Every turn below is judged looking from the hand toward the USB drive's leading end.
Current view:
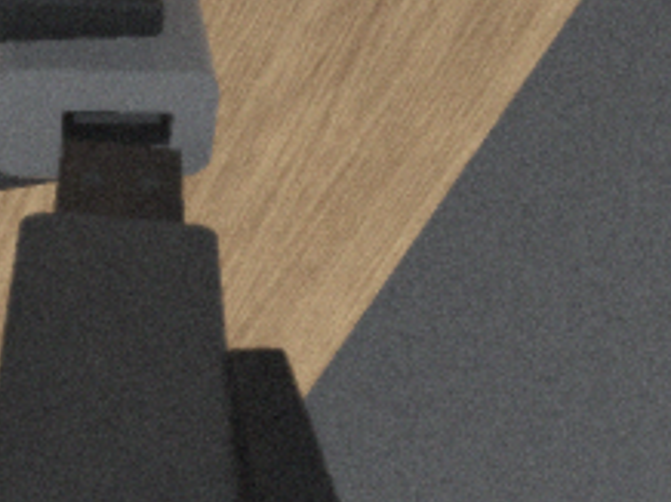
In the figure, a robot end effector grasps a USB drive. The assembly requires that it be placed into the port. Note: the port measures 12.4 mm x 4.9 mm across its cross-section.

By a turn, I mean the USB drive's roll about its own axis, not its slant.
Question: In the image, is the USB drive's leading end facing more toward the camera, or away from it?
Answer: away

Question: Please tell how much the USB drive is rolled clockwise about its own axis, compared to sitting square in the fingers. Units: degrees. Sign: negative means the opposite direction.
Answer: 4
